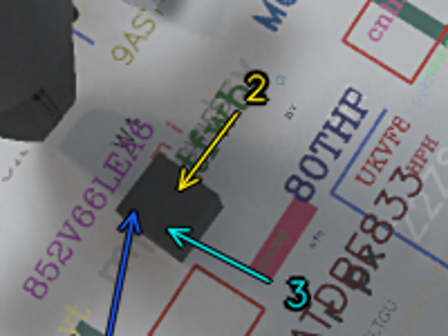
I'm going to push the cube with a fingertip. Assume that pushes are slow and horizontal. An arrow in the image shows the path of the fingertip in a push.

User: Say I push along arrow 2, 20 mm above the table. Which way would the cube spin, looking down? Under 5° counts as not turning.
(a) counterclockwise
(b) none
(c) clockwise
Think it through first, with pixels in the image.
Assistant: The push goes from [237, 113] to [180, 188].
In the image, it goes mostly down.
The center of mass is at [170, 208]. Projected to the push's height, it's at [168, 204].
The push's line passes through the center of mass.
Pushing down, through the center of mass, slides it with almost no turn.
Answer: b
